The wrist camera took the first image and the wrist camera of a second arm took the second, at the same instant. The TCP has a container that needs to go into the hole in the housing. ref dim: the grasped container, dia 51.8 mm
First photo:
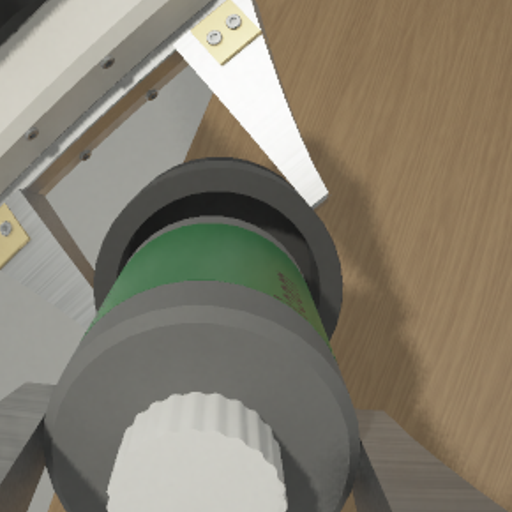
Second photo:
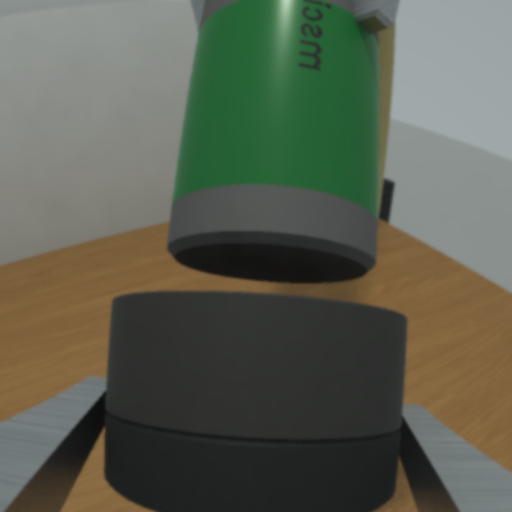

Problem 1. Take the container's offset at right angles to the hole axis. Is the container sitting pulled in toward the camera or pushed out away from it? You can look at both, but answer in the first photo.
Pushed out away from the camera, 1 mm.
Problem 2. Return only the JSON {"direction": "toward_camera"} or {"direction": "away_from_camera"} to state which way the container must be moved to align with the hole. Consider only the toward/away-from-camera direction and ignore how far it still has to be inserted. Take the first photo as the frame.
{"direction": "toward_camera"}
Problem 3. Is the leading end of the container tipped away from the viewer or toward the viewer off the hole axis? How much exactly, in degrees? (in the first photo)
toward, 1°
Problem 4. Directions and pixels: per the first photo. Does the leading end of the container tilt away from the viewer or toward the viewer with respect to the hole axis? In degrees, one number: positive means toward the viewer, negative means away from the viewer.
1
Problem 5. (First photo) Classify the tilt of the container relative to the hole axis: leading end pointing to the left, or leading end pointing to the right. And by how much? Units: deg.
0°
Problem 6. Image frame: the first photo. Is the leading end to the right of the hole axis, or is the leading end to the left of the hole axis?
left
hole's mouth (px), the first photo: (217, 293)
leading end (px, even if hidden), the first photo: (212, 310)
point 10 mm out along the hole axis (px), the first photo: (217, 303)
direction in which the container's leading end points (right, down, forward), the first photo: [0.00, -0.32, 0.95]
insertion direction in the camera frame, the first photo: [-0.01, -0.31, 0.95]
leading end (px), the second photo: (270, 266)
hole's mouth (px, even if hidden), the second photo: (259, 311)
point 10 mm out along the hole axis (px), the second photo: (262, 271)
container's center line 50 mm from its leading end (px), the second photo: (284, 91)
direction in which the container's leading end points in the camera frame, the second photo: [-0.07, 1.00, -0.05]
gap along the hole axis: 11 mm
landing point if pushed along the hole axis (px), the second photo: (267, 312)
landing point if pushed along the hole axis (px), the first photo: (212, 298)
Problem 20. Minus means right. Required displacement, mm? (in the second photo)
2 mm
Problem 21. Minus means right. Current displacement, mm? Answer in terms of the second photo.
-2 mm
